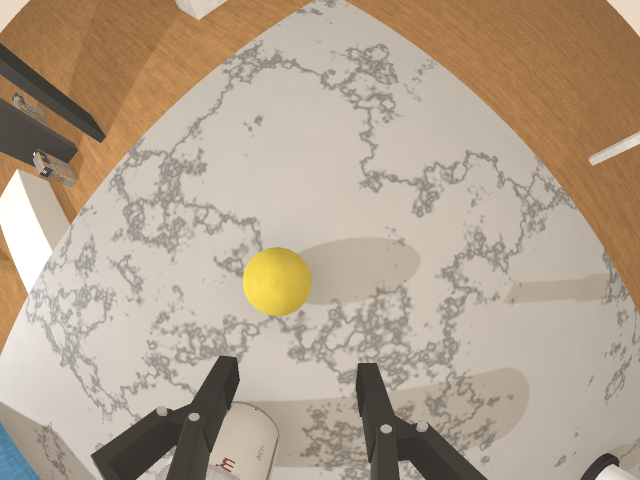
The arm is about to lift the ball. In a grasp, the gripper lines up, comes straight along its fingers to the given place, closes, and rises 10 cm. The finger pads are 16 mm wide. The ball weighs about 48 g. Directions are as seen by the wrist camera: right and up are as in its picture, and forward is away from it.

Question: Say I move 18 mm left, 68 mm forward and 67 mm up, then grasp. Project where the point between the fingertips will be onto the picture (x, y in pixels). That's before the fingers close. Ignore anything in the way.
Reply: [277, 246]

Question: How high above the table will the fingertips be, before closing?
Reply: 44 mm

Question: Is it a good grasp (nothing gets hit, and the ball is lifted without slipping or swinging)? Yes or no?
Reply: No
